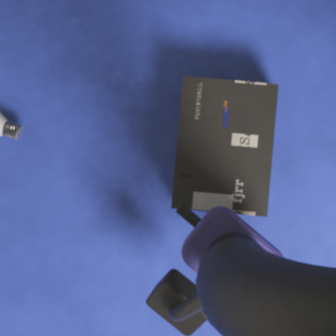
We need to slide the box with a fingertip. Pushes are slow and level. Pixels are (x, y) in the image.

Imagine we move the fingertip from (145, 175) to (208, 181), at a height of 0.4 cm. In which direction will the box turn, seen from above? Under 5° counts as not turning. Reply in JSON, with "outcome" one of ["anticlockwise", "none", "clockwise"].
{"outcome": "anticlockwise"}
